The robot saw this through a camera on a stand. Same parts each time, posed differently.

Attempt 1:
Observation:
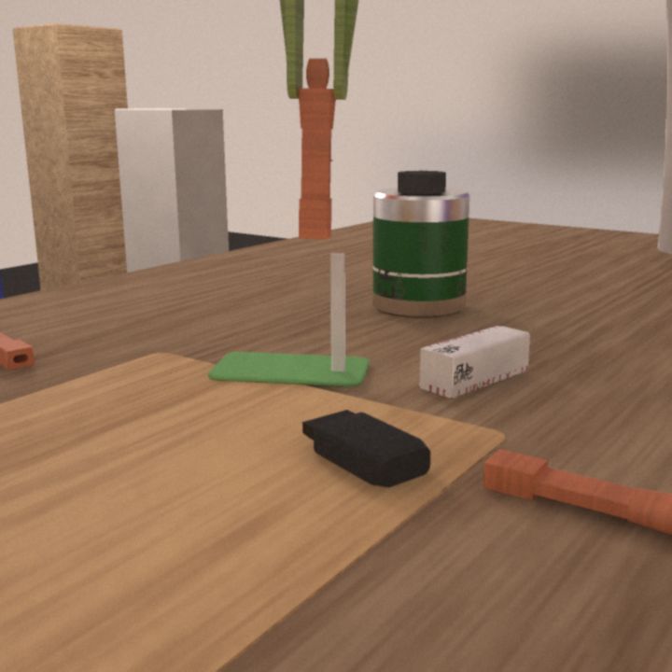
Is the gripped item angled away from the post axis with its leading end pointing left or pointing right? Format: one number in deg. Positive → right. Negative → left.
-2
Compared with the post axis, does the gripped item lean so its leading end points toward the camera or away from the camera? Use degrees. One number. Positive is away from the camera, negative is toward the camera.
-1
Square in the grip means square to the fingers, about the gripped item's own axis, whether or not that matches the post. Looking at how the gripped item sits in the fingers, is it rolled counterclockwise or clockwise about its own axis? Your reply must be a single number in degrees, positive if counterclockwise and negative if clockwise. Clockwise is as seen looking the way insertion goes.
0
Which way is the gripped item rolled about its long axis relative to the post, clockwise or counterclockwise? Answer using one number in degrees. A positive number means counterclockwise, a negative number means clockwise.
-2

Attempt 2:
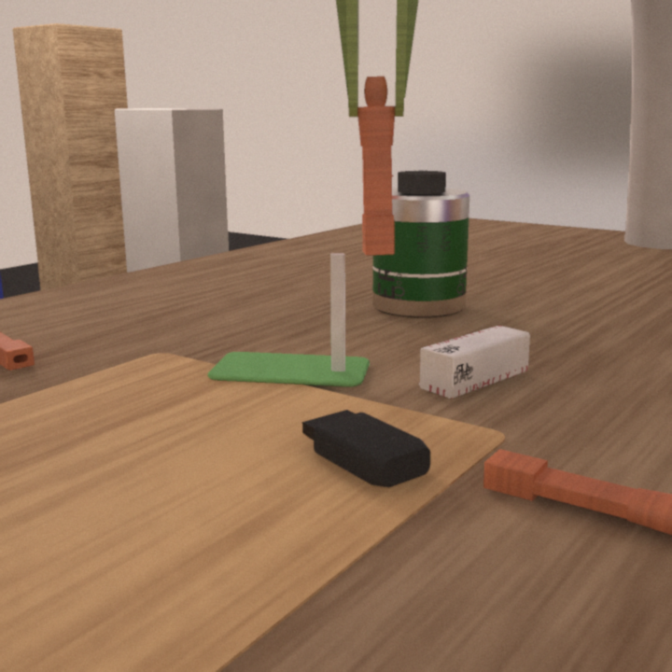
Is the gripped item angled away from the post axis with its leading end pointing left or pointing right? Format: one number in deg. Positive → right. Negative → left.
1
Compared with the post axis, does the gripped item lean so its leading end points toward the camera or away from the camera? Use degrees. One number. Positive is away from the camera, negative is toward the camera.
1
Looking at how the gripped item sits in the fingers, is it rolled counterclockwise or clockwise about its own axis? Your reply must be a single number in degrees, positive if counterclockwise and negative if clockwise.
11
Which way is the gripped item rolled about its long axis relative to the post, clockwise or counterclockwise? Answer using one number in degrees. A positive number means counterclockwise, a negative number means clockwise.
16

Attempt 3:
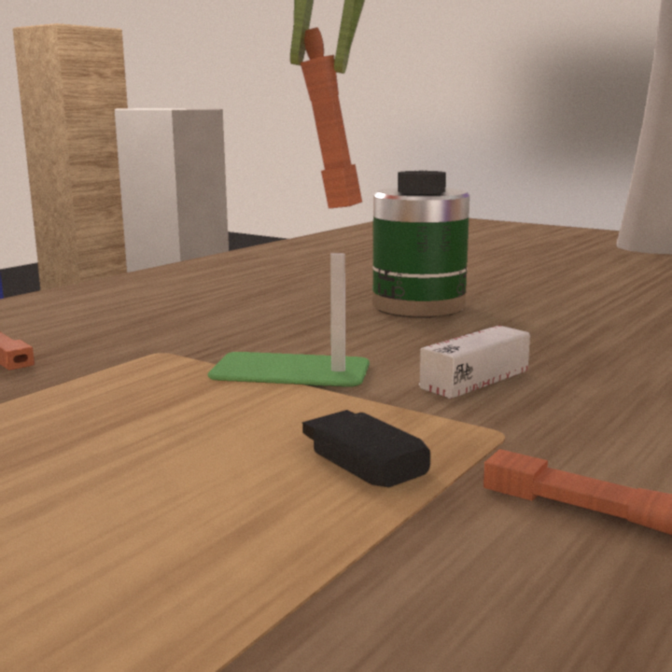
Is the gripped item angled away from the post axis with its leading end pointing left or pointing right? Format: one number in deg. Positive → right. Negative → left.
11
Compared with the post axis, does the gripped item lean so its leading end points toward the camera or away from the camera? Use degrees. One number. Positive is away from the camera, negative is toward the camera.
-1
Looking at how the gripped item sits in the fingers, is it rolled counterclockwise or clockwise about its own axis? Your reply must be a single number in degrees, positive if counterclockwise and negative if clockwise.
-30
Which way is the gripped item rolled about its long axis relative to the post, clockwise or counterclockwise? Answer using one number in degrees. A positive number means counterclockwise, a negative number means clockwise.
-31

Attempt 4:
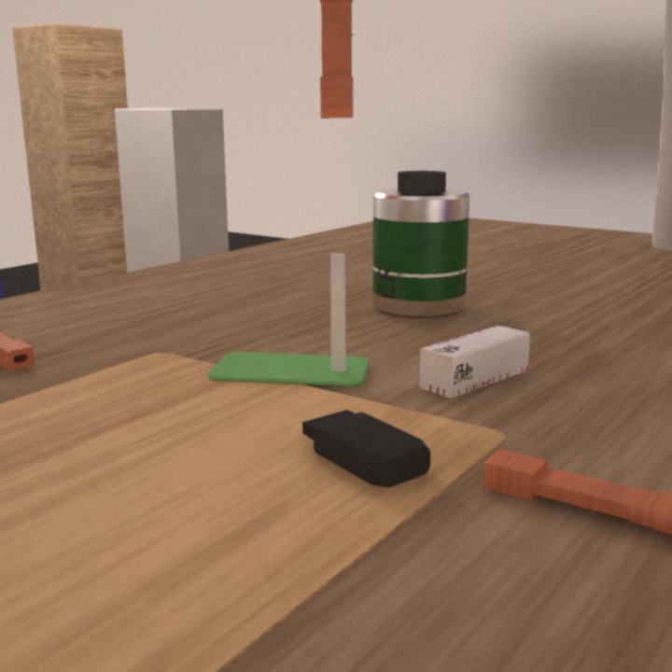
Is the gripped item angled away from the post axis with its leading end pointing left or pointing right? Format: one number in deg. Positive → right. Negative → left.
0
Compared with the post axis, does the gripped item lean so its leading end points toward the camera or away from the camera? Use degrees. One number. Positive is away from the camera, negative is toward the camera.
0
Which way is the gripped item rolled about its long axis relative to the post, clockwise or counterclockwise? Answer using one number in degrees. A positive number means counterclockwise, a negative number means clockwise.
0
